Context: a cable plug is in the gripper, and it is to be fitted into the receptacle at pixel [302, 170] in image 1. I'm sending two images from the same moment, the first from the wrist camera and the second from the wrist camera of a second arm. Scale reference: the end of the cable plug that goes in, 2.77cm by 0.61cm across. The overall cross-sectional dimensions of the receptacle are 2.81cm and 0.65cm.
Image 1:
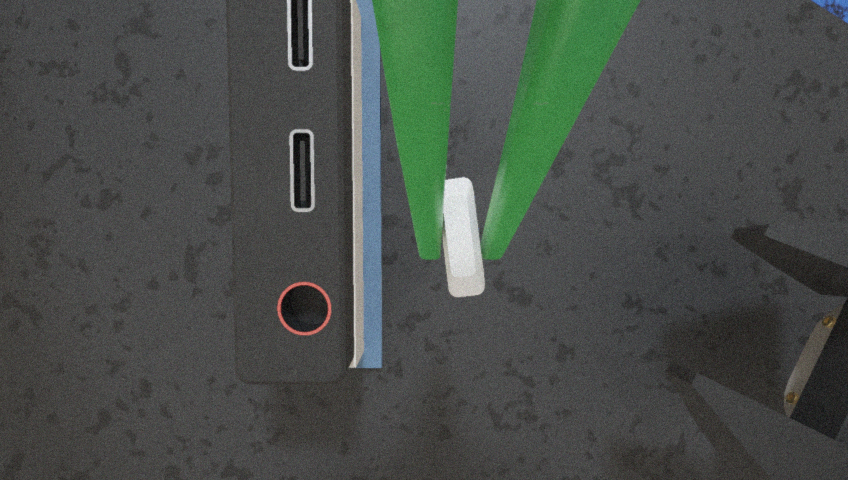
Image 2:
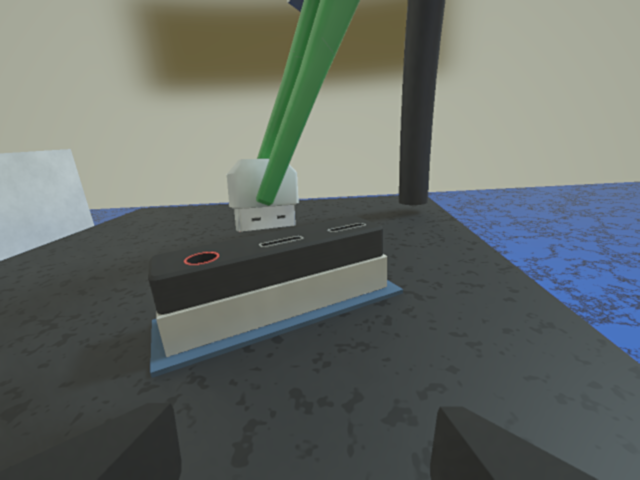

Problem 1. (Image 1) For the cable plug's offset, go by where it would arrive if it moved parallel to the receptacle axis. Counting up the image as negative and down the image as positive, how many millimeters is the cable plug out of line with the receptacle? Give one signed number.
+25 mm

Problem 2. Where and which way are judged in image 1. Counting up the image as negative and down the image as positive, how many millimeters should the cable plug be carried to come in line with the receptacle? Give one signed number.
-25 mm

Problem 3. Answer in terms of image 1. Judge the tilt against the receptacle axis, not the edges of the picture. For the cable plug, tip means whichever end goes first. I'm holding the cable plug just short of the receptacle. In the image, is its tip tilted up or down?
Down

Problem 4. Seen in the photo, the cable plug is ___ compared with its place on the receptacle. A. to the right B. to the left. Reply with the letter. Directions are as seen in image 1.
A

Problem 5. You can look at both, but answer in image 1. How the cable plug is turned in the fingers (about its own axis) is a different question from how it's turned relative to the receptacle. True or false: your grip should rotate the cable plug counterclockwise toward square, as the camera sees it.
False

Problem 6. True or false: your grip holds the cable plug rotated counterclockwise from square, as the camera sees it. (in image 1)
True

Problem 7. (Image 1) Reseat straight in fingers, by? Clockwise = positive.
+7°

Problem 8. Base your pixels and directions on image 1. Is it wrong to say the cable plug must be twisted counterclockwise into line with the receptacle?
Yes

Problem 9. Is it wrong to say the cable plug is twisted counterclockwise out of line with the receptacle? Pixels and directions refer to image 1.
No

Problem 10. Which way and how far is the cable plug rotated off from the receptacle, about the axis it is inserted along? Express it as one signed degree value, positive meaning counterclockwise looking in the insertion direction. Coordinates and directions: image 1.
+7°

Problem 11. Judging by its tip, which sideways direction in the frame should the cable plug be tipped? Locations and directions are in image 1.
Left

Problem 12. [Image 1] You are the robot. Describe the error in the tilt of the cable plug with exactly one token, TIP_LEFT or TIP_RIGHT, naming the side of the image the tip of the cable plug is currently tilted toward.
TIP_RIGHT

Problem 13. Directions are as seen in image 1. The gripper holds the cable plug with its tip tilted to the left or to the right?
The tip is tilted to the right.
